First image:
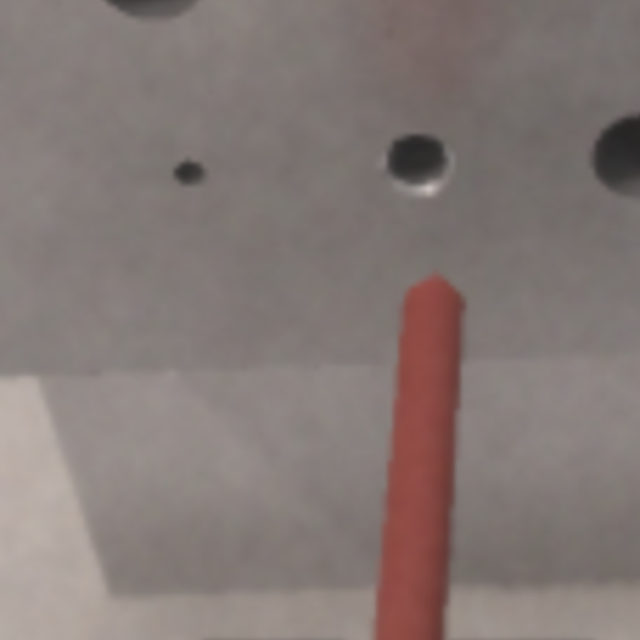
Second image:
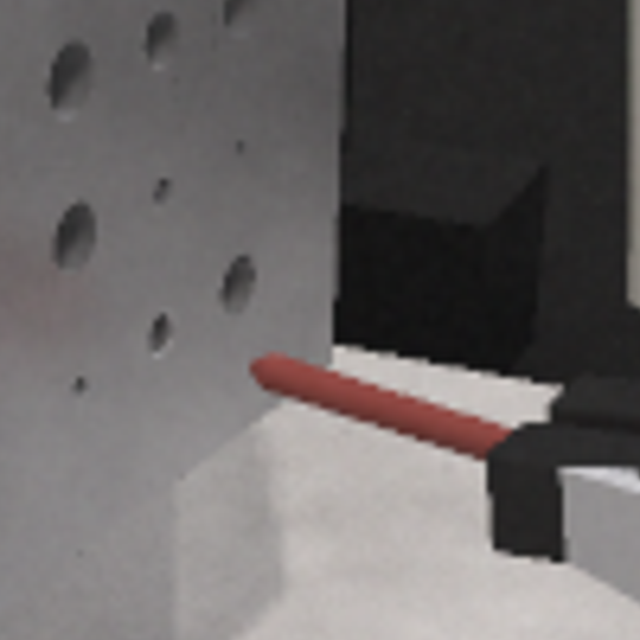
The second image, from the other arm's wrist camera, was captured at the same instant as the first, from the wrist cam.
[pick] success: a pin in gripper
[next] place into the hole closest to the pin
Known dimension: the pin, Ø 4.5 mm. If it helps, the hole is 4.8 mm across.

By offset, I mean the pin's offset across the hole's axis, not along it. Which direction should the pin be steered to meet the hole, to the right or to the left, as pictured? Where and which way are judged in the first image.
It should be steered to the left.
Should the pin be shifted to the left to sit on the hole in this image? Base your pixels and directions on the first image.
Yes
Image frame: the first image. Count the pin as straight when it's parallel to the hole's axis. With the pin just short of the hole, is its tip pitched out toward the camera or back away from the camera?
Out toward the camera
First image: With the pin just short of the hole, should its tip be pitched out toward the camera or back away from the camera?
Back away from the camera
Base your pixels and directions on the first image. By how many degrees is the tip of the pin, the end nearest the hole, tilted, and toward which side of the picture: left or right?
3° to the right
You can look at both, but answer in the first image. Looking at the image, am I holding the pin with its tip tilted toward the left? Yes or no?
No
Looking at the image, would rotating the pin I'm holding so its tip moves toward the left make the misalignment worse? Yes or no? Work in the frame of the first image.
No
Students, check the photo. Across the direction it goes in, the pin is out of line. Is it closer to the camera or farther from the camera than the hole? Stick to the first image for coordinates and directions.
Farther
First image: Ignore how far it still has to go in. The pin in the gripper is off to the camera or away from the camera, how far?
Away from the camera, 1.7 mm.
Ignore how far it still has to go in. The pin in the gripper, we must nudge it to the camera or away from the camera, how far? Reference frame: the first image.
To the camera, 1.7 mm.
